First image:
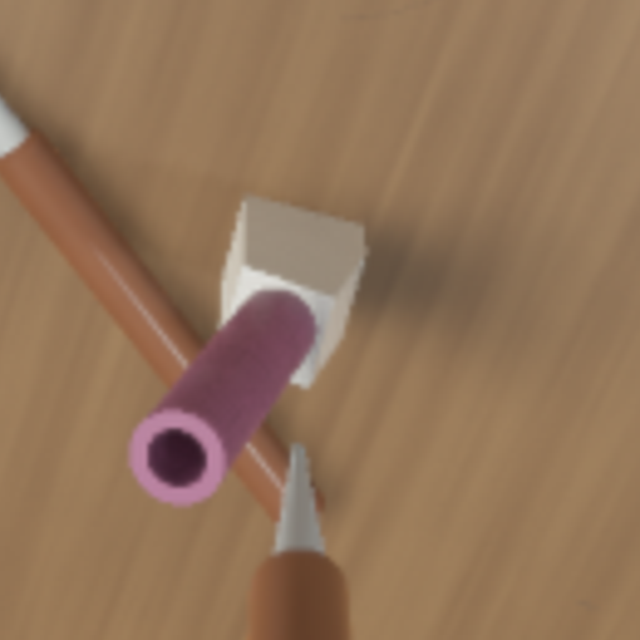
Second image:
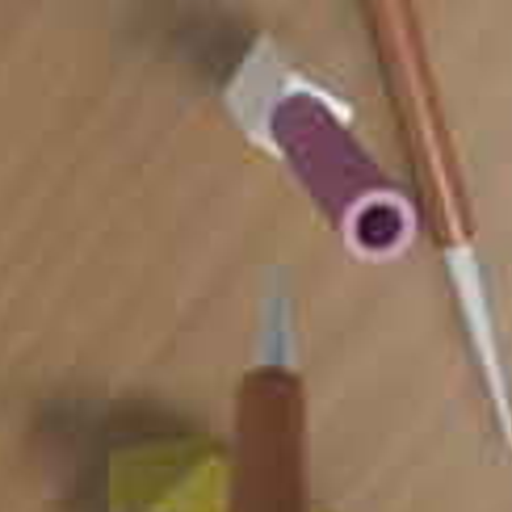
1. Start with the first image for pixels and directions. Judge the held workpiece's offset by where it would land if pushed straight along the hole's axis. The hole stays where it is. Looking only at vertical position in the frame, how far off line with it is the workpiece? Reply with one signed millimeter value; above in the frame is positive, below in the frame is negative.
+6.6 mm

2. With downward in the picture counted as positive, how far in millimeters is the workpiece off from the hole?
-6.6 mm

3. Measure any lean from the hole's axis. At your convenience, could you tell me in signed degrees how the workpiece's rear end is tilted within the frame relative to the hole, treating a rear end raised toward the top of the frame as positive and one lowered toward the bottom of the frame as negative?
+3°

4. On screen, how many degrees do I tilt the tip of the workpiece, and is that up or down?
3°, up

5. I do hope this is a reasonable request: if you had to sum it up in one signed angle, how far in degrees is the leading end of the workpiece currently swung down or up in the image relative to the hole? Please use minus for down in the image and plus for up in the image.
-3°

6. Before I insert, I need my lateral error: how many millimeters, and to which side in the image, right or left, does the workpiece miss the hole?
17.3 mm, right

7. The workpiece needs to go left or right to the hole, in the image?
Left

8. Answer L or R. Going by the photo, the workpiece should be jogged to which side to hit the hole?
L

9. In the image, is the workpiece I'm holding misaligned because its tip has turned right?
No

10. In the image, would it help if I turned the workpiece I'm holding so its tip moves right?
Yes

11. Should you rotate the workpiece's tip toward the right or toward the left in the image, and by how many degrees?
Toward the right, 12°
